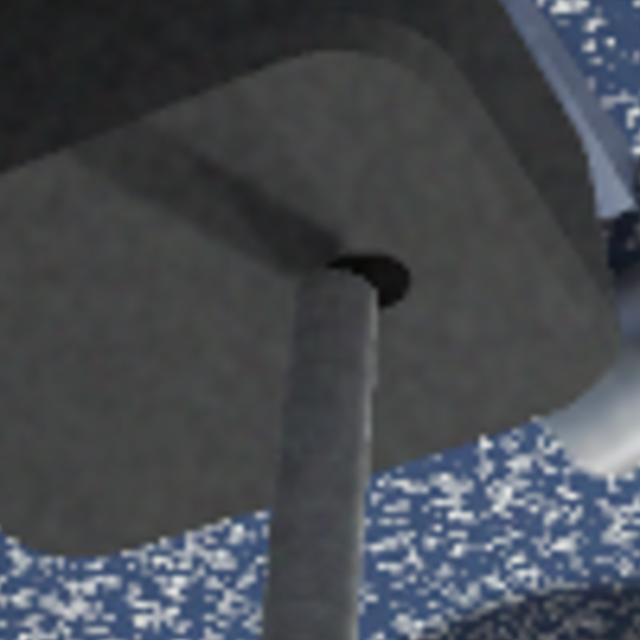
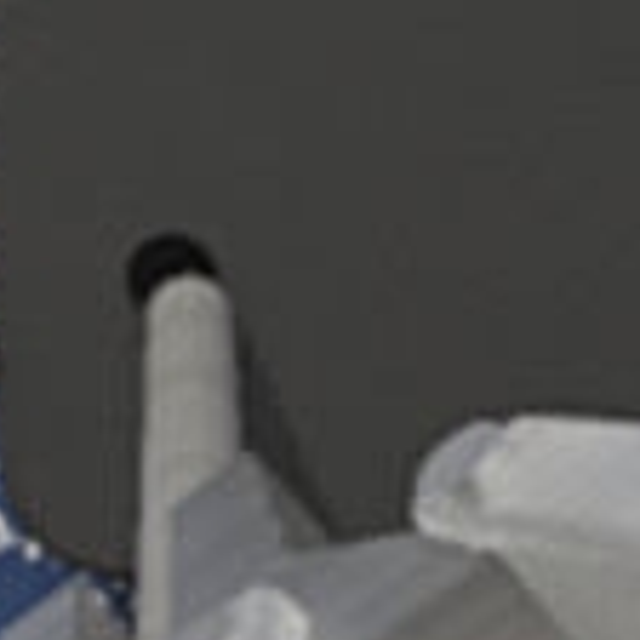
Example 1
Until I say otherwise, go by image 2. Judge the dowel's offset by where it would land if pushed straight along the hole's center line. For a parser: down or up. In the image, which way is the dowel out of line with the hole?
down
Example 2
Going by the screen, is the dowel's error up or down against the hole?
The error is down on the screen.
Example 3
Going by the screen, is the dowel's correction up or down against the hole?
The correction is up on the screen.
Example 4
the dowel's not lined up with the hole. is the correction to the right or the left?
to the left
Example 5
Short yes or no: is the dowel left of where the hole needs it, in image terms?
No
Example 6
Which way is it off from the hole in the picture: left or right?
Right
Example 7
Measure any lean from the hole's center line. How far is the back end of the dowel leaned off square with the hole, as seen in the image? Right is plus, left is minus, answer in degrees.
3°
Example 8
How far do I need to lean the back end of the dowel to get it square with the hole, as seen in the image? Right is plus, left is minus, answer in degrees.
-3°
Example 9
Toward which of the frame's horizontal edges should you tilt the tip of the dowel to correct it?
Toward the bottom edge
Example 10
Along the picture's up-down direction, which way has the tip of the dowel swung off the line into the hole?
Upward
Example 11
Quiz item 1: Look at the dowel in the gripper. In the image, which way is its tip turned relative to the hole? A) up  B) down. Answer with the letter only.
A
